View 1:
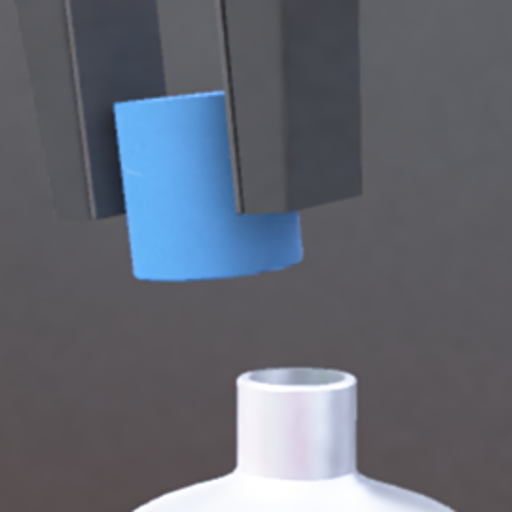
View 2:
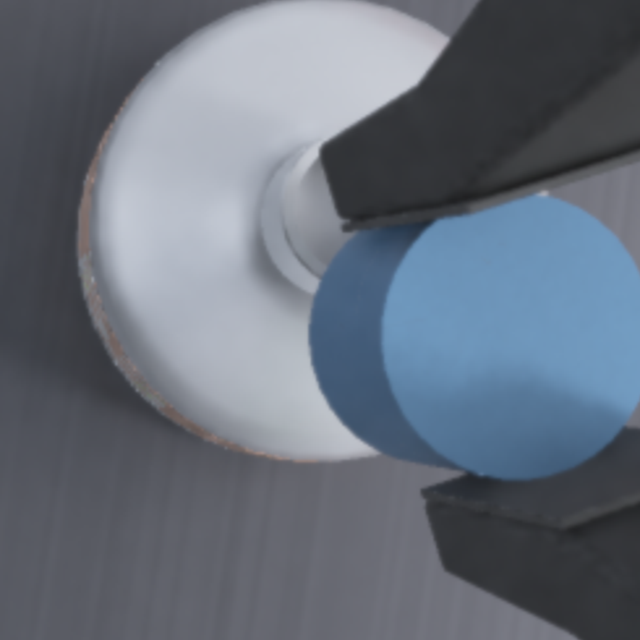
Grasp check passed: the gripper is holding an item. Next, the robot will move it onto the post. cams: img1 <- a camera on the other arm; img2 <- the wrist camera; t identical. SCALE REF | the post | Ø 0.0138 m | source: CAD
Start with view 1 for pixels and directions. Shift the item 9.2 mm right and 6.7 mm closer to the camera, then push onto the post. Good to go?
Not yet. Tilt the item's tail end 5.7° right, pivoting on its leading end. Then make that move, and guide it straight on.
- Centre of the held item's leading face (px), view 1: (218, 267)
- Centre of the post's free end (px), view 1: (297, 377)
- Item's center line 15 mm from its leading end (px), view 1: (205, 139)
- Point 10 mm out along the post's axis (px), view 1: (297, 291)
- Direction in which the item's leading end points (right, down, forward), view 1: [0.10, 0.96, 0.25]
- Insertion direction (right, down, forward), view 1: [0.00, 0.97, 0.23]
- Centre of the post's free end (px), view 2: (362, 208)
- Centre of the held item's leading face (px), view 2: (431, 335)
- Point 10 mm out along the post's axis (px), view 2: (386, 197)
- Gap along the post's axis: 12.0 mm
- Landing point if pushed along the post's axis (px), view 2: (400, 340)
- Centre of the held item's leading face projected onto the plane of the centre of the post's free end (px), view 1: (219, 367)
